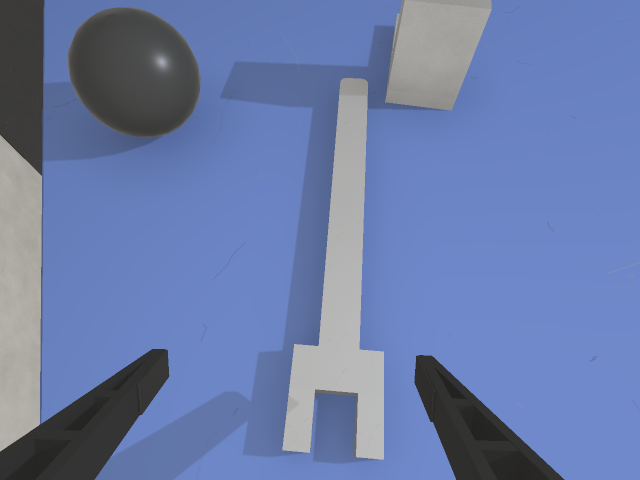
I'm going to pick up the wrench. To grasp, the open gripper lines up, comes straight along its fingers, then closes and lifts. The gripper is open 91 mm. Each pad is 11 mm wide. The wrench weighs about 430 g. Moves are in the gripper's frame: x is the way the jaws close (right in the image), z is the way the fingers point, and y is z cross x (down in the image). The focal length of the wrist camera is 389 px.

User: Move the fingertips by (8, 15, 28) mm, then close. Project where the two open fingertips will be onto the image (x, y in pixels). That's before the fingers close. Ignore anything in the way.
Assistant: (211, 362) and (415, 367)

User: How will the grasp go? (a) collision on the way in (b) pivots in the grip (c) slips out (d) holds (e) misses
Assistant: c

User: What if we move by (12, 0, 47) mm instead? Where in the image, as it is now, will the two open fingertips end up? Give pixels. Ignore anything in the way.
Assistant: (231, 314) and (417, 319)

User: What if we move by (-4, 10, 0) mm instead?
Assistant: (158, 387) and (401, 393)

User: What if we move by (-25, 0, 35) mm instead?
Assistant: (143, 323) and (342, 327)

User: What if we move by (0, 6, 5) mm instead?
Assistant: (174, 370) and (411, 376)

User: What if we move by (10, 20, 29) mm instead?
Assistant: (217, 371) and (418, 376)
